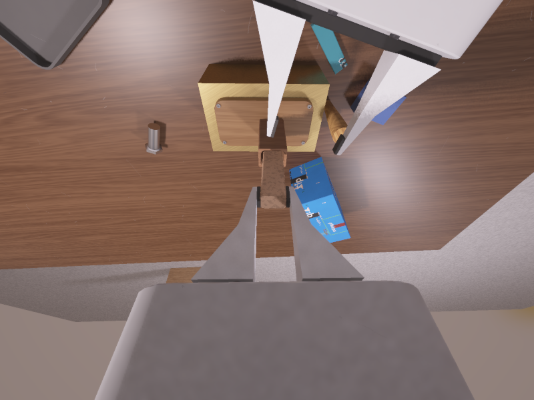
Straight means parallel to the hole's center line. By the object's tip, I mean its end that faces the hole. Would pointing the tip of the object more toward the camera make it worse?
No

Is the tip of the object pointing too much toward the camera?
No

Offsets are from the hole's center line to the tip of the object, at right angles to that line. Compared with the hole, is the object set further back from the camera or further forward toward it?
Further forward
